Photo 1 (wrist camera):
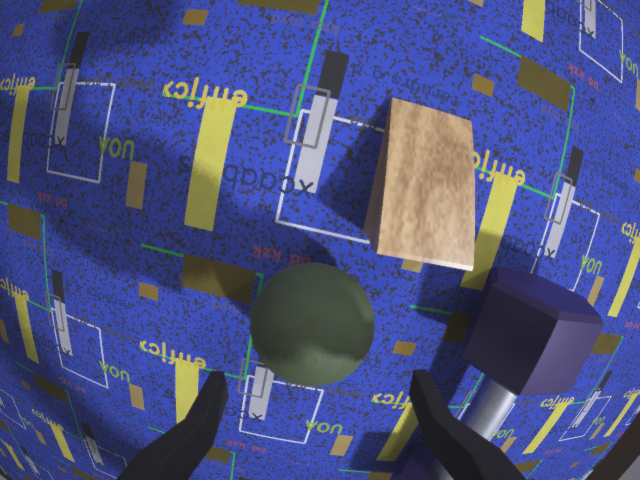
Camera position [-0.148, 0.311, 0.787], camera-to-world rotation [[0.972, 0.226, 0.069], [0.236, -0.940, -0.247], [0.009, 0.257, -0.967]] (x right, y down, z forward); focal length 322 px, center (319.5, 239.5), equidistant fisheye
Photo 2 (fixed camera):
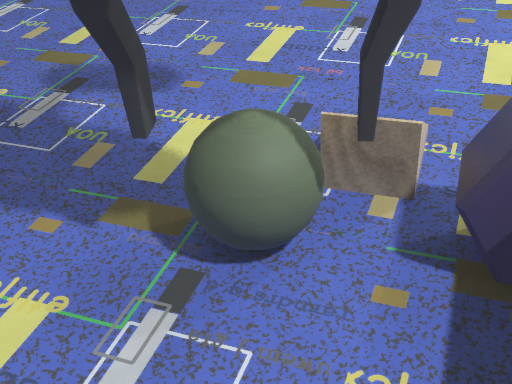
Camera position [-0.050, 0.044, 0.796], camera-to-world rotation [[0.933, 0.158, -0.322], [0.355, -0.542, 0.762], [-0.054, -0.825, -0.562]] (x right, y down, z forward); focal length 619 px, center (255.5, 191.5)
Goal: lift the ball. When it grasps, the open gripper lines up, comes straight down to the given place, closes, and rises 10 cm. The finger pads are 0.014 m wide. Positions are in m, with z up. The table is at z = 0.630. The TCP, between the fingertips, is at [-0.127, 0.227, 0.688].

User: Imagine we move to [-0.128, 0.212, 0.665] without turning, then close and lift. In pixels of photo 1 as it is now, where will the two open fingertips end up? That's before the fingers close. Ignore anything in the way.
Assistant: [233, 377] and [387, 377]

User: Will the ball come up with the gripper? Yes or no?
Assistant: No
